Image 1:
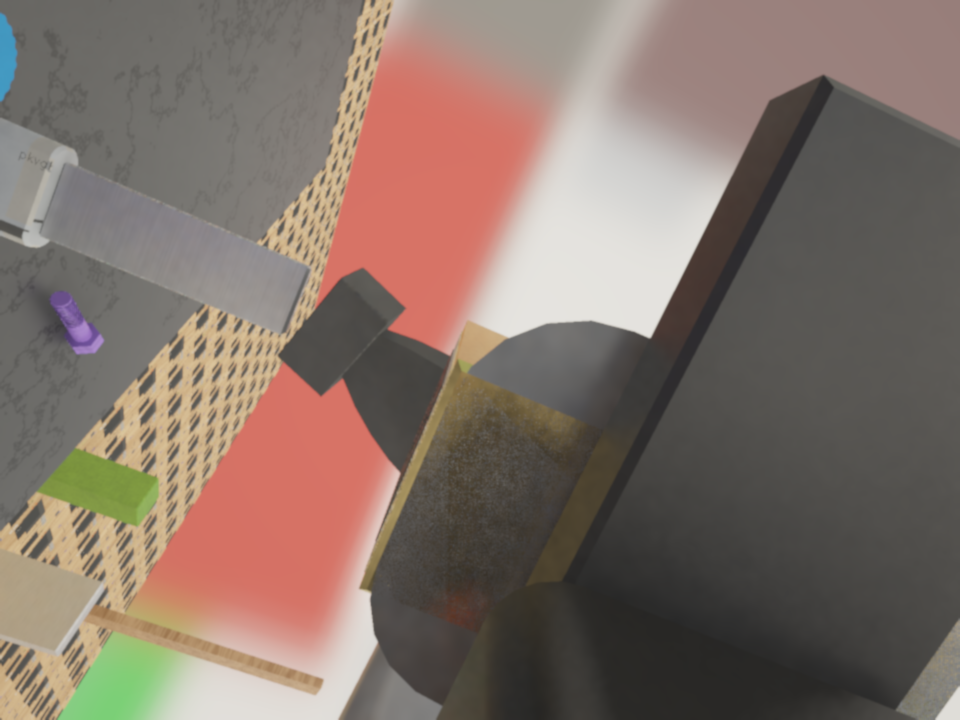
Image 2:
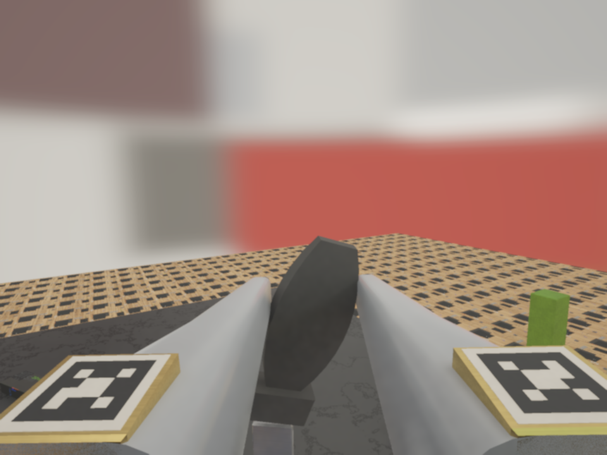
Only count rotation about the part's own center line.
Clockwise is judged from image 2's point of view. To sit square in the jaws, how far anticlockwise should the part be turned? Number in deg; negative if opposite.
-12
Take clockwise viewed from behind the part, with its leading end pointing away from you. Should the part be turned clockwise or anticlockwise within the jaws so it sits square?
clockwise
